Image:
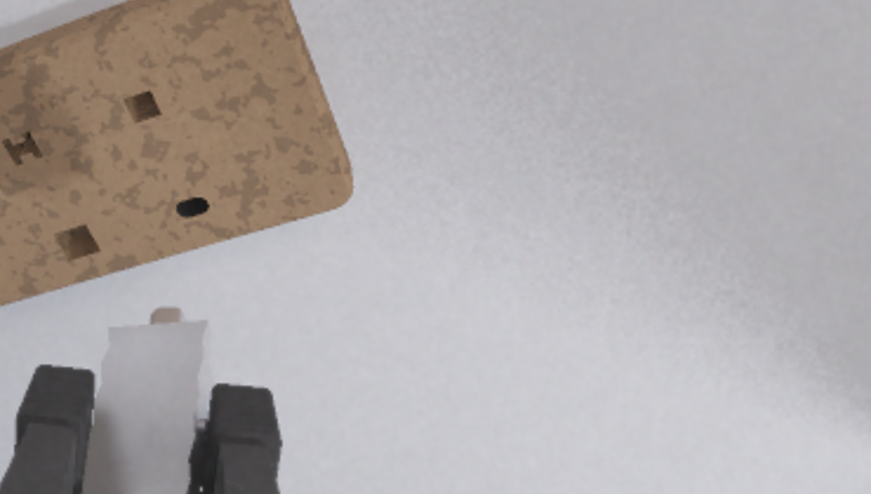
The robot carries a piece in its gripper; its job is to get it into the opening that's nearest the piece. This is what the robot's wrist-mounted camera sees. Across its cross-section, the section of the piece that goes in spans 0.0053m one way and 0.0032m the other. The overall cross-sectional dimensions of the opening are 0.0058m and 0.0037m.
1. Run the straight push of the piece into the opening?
Not yet. Swing the piece's back end 5.4° toward the viewer, pivoting on its leading end. Turn it 10.7° anticlockwise, as seen from its back end. Move the piece 0.20 cm to the right and 0.05 cm toward the viewer. Then guide it straight in.
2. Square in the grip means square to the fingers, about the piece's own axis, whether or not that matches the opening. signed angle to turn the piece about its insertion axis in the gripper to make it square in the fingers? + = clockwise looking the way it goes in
+17.8°
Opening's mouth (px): (192, 207)
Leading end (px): (168, 312)
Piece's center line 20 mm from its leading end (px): (152, 419)
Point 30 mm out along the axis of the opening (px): (179, 326)
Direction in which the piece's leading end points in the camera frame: [0.04, -0.71, 0.70]
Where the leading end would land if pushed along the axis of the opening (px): (180, 208)
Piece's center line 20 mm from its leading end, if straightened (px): (156, 410)
